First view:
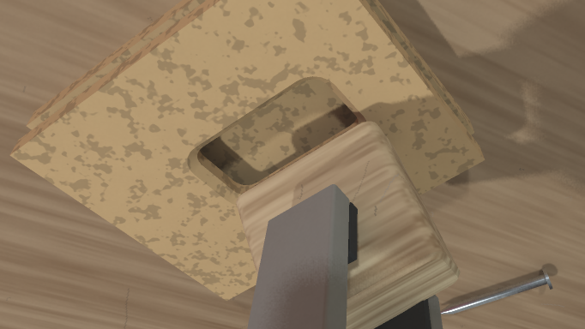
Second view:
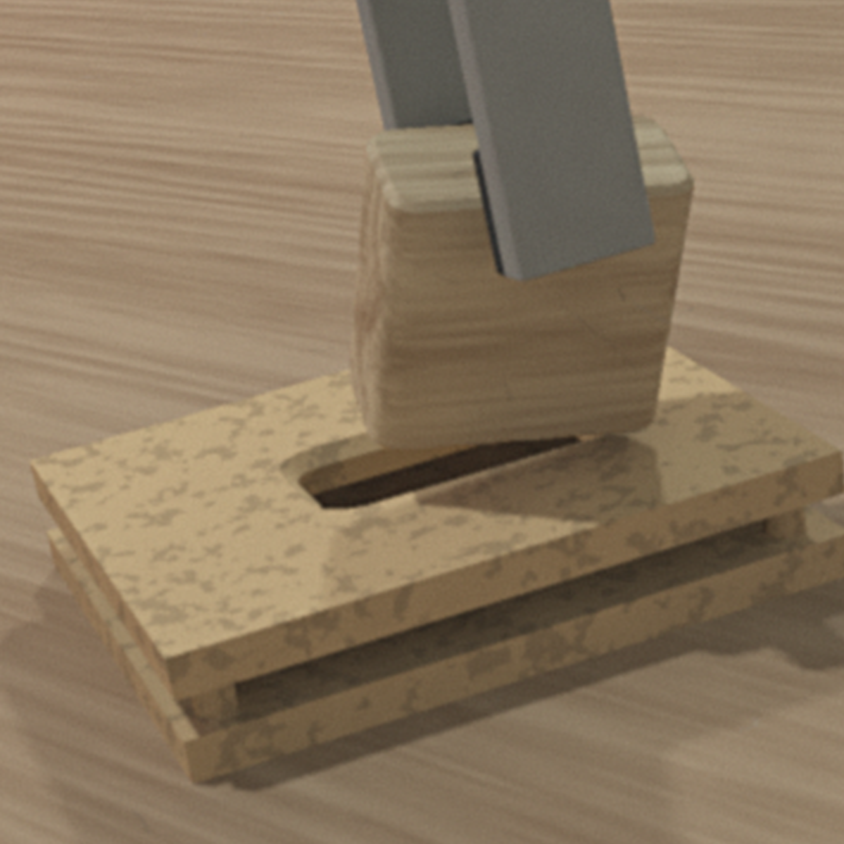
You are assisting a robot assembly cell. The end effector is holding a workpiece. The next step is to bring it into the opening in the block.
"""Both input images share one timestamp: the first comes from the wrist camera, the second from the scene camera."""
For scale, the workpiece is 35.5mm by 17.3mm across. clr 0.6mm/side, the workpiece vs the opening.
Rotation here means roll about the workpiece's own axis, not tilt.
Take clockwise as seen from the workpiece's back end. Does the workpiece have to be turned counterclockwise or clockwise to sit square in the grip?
Counterclockwise
